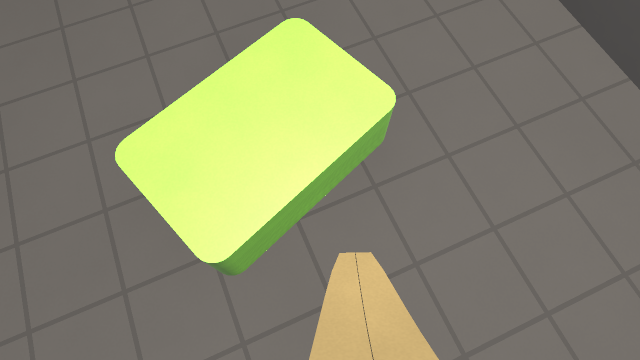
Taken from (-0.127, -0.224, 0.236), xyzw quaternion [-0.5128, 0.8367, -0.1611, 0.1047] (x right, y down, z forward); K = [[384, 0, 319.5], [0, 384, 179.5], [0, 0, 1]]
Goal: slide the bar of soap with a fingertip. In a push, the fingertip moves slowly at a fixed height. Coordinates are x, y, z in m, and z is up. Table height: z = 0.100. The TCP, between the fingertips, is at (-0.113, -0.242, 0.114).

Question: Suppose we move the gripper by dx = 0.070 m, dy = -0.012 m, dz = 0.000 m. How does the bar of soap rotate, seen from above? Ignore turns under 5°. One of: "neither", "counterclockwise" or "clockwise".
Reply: counterclockwise
